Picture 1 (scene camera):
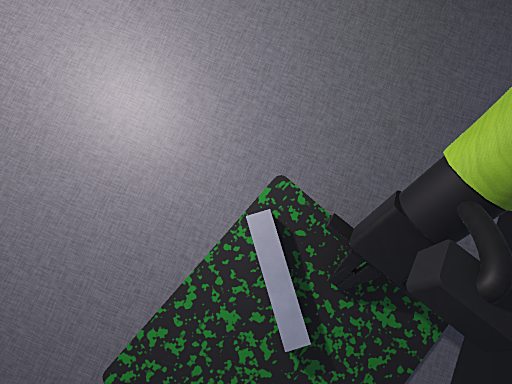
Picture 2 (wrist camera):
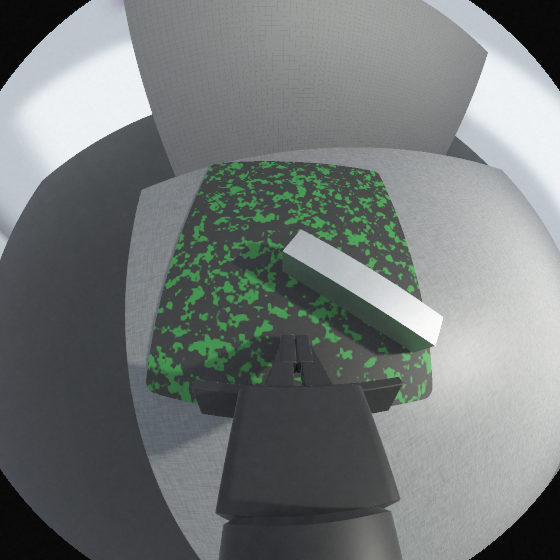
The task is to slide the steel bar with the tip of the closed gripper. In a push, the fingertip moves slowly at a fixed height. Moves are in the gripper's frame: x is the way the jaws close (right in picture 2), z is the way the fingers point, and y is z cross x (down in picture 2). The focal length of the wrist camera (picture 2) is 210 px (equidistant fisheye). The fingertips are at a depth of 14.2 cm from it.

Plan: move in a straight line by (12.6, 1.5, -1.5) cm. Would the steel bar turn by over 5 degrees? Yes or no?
No

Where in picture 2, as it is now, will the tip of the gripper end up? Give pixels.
(441, 354)
